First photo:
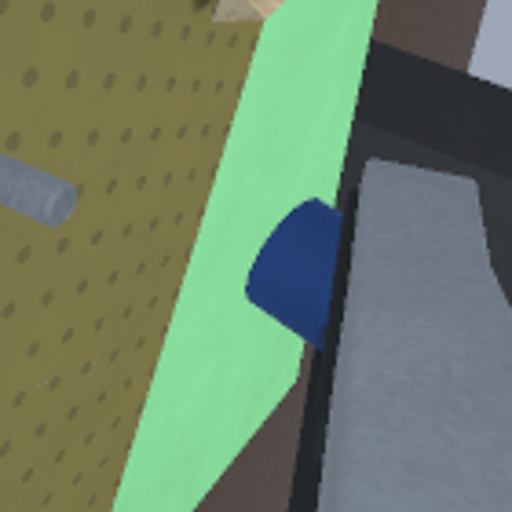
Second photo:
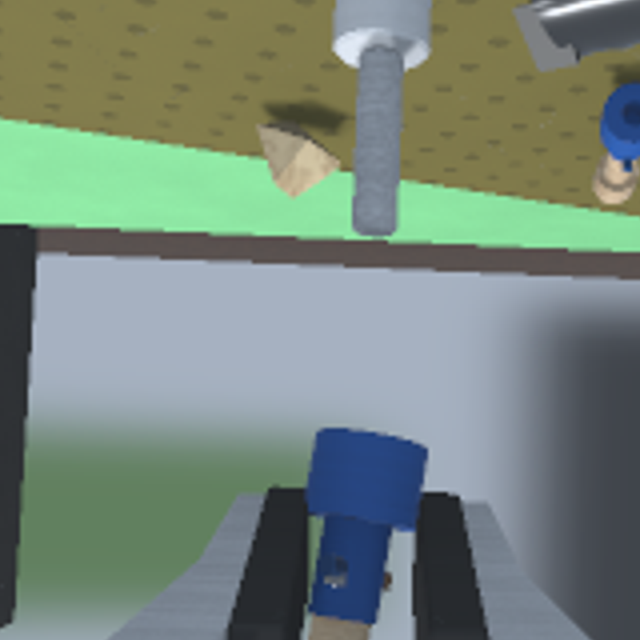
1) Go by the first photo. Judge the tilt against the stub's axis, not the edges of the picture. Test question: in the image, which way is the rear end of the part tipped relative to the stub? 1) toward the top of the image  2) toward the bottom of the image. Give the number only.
2

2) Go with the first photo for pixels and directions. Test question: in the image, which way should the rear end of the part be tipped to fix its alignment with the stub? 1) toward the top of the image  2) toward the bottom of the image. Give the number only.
1

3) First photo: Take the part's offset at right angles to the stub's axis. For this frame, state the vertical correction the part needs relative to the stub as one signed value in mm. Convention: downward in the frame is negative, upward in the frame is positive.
-6.8 mm

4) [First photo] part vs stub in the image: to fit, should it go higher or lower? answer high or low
low

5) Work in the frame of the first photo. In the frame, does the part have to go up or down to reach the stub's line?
It has to go down in the frame.

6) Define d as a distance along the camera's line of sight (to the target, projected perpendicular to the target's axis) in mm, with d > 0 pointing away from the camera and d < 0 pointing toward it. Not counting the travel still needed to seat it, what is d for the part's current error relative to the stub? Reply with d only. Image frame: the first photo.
7.0

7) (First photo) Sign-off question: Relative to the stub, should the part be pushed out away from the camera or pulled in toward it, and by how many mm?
In toward the camera, 7.0 mm

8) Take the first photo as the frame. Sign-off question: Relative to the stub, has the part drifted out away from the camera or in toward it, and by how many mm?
Out away from the camera, 7.0 mm
